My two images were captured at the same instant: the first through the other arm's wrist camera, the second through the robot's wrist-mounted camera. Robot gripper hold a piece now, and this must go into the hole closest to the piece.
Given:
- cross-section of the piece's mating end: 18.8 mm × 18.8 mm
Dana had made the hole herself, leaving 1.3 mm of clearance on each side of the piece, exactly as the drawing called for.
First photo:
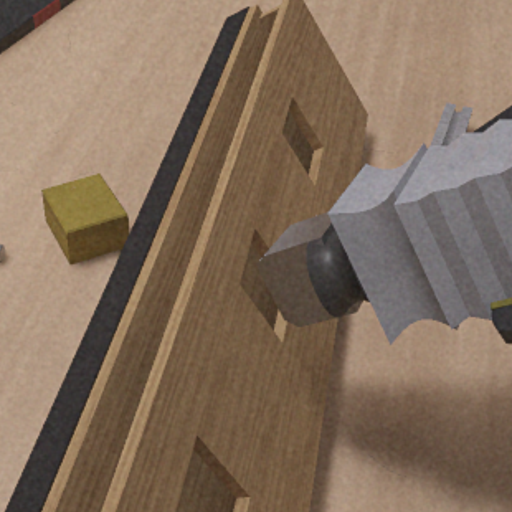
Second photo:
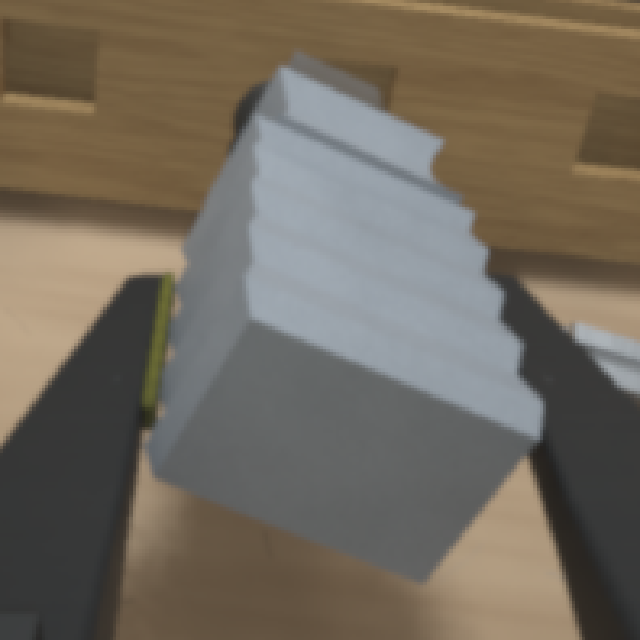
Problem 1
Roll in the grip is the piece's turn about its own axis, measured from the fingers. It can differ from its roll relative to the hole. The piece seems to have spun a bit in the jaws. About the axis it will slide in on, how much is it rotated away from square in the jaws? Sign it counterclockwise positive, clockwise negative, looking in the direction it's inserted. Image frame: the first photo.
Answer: -26°
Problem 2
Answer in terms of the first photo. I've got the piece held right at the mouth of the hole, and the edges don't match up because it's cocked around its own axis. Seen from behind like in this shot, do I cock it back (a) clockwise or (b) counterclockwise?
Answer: b
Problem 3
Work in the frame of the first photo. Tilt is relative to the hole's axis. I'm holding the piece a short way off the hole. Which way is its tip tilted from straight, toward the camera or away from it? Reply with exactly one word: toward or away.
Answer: away
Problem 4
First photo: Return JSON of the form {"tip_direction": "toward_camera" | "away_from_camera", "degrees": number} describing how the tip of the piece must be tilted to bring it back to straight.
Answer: {"tip_direction": "toward_camera", "degrees": 2}
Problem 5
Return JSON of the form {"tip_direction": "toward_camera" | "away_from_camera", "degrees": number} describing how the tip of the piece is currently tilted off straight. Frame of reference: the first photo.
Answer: {"tip_direction": "away_from_camera", "degrees": 2}
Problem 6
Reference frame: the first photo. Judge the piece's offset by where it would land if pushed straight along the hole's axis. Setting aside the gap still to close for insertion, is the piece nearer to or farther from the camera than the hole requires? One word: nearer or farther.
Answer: nearer
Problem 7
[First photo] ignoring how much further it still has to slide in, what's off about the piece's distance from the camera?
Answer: it's too close
